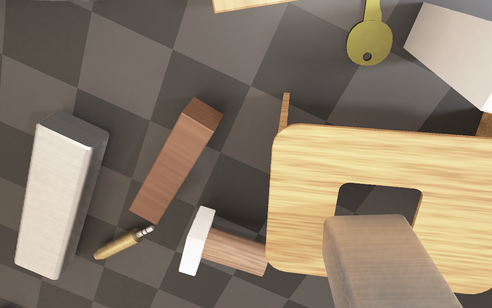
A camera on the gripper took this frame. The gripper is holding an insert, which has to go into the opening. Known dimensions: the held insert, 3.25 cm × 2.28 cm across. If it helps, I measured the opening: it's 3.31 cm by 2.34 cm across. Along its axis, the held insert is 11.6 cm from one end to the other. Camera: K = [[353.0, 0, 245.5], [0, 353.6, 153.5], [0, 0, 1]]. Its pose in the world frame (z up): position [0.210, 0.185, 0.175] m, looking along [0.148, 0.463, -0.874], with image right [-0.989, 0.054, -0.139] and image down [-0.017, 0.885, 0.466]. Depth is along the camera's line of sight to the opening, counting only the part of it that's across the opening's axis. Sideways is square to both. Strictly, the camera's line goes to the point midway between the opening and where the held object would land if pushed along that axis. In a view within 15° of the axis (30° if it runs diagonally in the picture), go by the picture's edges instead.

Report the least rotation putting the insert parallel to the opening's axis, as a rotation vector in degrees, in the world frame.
[-2, 7, 0]
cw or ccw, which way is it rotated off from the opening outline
ccw
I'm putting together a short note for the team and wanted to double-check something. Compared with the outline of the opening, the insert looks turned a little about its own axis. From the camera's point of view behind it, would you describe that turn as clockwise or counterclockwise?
Counterclockwise
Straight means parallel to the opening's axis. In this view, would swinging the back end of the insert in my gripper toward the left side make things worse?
No
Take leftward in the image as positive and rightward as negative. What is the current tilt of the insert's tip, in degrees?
7°
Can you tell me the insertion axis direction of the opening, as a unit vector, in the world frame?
[0.00, 0.00, -1.00]
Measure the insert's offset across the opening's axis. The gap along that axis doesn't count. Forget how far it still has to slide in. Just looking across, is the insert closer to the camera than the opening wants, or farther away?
farther away
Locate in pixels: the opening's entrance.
x=376, y=209
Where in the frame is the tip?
x=362, y=236
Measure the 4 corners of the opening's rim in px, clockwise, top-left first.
x=340, y=181, x=425, y=189, x=410, y=235, x=332, y=226
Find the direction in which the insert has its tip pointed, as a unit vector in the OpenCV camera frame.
[0.02, -0.43, 0.90]
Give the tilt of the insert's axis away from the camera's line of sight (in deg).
41
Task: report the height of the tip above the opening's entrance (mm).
8
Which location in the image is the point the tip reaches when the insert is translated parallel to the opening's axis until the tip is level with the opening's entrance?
x=359, y=224
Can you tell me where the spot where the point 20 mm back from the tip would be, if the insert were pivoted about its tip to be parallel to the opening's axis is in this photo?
x=370, y=273
